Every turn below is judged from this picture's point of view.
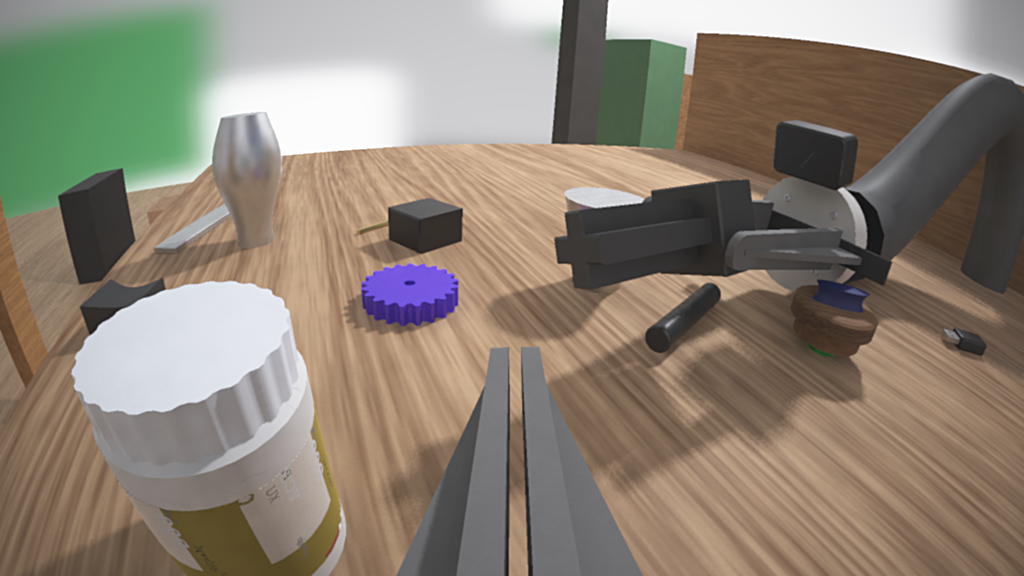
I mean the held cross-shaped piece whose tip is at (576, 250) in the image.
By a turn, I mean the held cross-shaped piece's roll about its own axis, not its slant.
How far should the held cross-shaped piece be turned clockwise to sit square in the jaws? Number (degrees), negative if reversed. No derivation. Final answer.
21
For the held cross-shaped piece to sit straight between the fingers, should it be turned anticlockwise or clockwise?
clockwise
